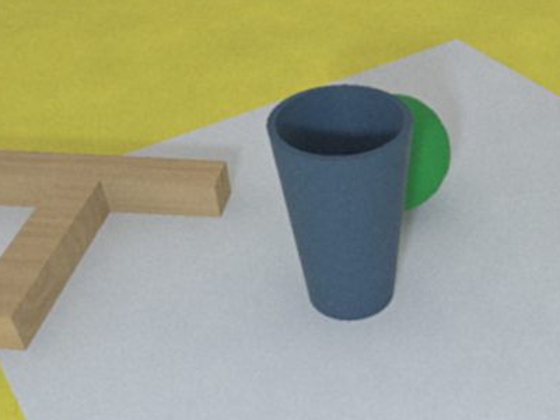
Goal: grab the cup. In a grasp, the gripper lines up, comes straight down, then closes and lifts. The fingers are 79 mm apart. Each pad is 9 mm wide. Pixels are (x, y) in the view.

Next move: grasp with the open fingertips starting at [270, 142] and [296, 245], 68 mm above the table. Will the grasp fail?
Yes.
